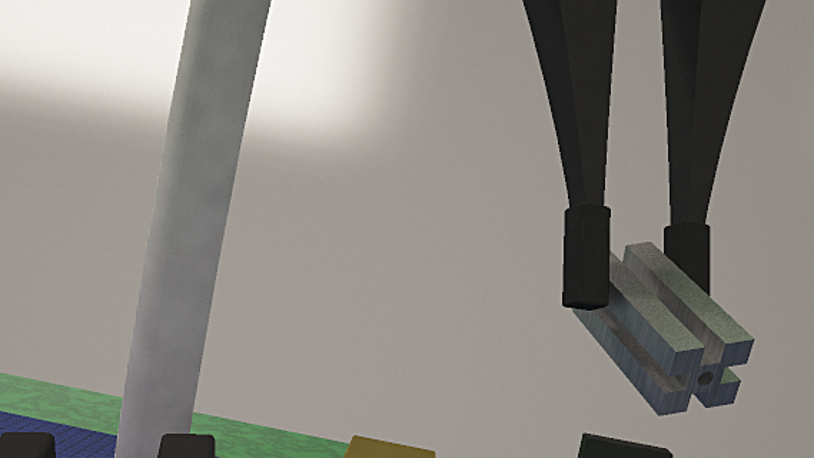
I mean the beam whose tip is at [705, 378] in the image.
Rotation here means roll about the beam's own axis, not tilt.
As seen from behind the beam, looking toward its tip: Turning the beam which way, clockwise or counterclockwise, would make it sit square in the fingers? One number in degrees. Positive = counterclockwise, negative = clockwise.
18
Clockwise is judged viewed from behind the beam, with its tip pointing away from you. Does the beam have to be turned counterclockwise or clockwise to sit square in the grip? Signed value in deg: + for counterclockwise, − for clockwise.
18
